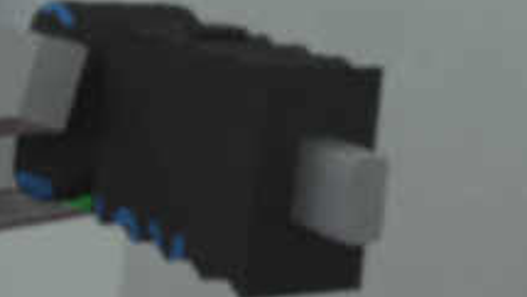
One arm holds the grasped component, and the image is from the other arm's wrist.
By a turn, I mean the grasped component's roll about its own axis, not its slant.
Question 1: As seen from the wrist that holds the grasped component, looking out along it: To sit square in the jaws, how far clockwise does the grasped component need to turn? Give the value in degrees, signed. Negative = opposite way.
-14.9
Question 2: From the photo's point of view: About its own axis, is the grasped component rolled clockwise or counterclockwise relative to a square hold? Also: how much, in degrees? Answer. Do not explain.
counterclockwise, 14.9 deg
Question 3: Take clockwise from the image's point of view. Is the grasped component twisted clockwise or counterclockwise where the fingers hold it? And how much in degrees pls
counterclockwise, 14.9 deg
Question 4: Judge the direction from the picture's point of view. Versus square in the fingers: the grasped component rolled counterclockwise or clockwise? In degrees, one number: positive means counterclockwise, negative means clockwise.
14.9
